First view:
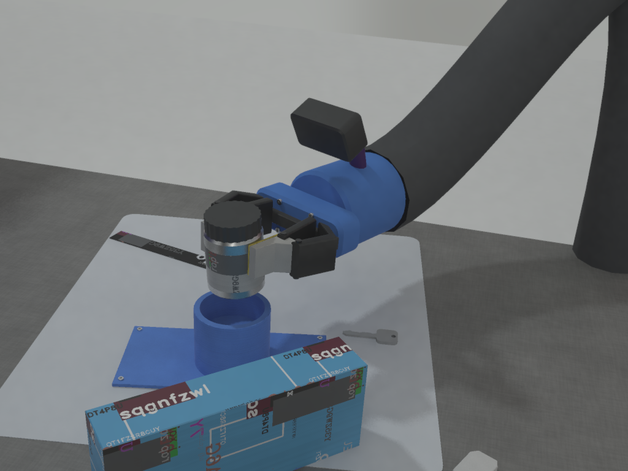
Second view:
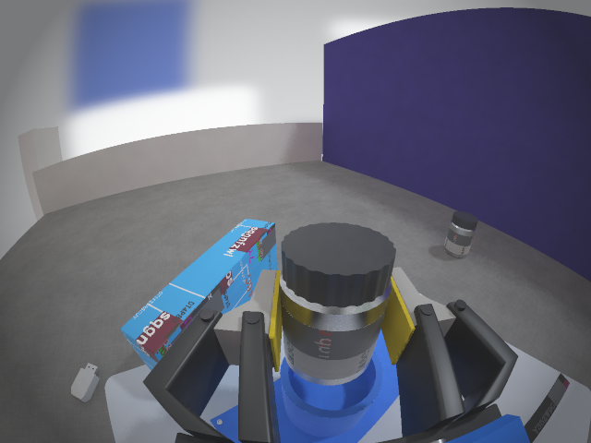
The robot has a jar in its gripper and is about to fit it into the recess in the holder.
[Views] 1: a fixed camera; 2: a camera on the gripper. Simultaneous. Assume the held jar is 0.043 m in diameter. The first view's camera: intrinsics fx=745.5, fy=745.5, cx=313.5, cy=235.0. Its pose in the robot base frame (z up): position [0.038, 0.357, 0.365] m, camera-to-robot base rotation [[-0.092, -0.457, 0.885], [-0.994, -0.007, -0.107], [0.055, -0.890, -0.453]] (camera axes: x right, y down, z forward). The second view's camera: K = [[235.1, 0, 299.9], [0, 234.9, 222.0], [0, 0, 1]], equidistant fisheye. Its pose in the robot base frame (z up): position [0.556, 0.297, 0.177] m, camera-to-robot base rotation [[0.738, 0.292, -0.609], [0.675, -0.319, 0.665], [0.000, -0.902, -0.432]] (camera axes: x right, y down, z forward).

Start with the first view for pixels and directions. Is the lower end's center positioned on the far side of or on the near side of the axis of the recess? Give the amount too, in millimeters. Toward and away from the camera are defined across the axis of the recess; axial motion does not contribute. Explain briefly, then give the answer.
The first view: lower end at [236, 284], recess at [232, 307]
The second view: lower end at [328, 351], recess at [332, 370]
Let g be the gap along the axis, d the offset away from the first view's camera, and s the offset to the right in the first view
s ≈ 3.0 mm
In the first view it looks 16.7 mm out along the axis: 0.84 g + 0.54 d = 16.7
In the second view it looks -4.3 mm across the axis (right is positive): 0.89 d - 0.46 s = -4.3
Solving: g = 22.0 mm, d = -3.3 mm
Answer: near side, 3.3 mm
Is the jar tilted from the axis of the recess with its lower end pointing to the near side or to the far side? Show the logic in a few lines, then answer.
Lower end at [236, 284]
50 mm back along its center line: [233, 226]
If it were straight, that would be at [237, 224]
The difference has a component of 1.6 px to the near side
At about 0.62 px/mm, that's 1.6 / 0.62 = 2.6 mm
Its rear end leans asin(2.6 / 50) = 3° that way, so its lower end points to the far side
Answer: far side
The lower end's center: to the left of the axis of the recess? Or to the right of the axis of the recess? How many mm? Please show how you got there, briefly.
Lower end at [236, 284], recess at [232, 307]
Gap along the axis ≈ 22.0 mm
Pushed straight in, it lands at [236, 309]
Its miss has a component of 3.9 px right
Scale that way ≈ 1.31 px/mm
Offset = 3.9 / 1.31 = 3.0 mm
Answer: right, 3.0 mm
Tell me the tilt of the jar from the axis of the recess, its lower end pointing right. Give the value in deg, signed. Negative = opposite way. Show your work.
Lower end at [236, 284]
50 mm back along its center line: [233, 226]
If it were straight, that would be at [237, 224]
The difference has a component of 3.9 px left
At about 1.4 px/mm, that's 3.9 / 1.4 = 2.8 mm
Its rear end leans asin(2.8 / 50) = 3° that way, so its lower end points right
Answer: 3
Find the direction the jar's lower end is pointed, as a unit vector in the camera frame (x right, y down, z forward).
[0.00, 0.86, 0.50]
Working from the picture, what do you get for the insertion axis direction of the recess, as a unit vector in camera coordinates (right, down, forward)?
[-0.05, 0.89, 0.45]
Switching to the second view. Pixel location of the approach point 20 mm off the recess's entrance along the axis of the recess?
[336, 352]
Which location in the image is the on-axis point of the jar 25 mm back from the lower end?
[332, 316]
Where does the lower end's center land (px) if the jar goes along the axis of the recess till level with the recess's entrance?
[324, 371]
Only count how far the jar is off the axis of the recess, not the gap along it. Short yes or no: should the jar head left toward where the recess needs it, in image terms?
No
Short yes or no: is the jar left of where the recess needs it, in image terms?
Yes
